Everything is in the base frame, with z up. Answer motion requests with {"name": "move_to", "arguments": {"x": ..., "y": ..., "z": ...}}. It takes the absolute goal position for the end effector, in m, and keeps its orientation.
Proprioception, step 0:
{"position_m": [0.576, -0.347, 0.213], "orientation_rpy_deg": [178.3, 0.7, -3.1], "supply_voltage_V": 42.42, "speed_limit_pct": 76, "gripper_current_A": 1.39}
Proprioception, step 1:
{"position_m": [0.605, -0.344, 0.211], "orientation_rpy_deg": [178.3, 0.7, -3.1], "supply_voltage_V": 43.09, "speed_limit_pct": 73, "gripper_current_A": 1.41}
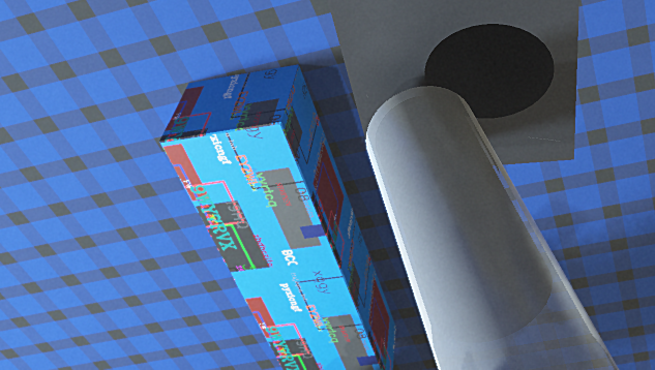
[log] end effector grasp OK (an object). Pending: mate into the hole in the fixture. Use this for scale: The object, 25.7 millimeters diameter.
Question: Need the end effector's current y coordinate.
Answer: -0.344 m
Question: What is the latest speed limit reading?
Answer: 73%
